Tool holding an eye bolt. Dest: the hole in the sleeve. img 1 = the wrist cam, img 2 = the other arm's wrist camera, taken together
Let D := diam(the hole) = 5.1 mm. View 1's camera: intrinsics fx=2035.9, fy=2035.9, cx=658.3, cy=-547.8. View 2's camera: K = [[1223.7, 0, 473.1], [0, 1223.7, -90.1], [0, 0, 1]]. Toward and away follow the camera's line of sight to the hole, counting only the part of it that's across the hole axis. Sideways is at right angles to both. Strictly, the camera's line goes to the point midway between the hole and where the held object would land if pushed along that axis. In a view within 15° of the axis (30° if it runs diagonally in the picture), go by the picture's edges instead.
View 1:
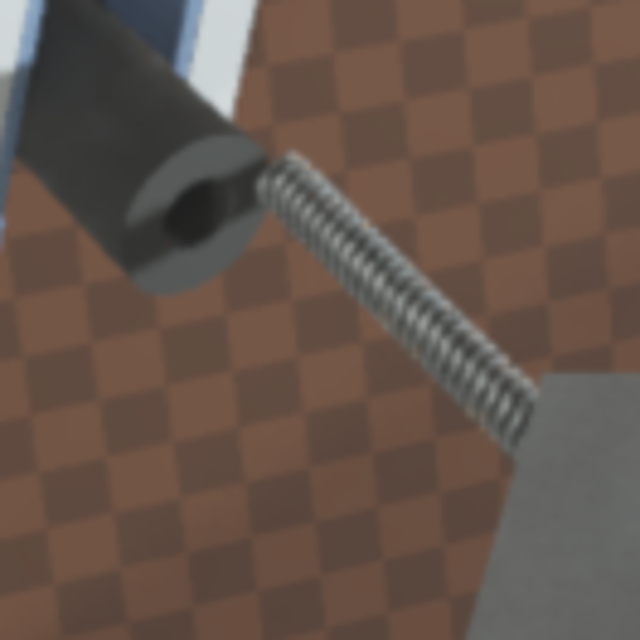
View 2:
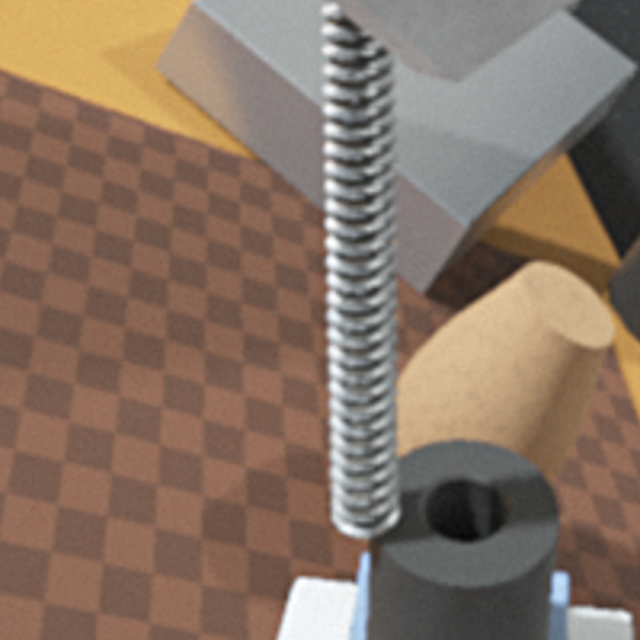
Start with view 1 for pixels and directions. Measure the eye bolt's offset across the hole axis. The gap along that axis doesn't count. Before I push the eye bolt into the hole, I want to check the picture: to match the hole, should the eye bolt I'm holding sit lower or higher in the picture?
lower
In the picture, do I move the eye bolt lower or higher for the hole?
Move it lower in the picture.
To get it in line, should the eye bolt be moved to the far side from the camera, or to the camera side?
To the camera side, 3 mm.
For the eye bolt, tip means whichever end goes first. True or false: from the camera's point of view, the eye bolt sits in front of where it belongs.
False
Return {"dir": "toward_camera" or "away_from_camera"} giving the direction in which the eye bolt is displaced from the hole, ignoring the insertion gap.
{"dir": "away_from_camera"}
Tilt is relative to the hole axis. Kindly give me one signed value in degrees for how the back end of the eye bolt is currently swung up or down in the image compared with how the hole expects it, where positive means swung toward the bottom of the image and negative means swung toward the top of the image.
+1.8°
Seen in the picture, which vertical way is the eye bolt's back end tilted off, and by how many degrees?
Down, 1.8°
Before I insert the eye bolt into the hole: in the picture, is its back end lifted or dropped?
Dropped
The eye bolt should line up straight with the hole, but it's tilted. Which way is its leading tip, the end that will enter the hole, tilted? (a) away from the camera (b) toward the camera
b
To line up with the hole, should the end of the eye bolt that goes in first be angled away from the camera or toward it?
away
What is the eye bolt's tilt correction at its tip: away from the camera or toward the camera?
The tip needs 5.8° away from the camera.
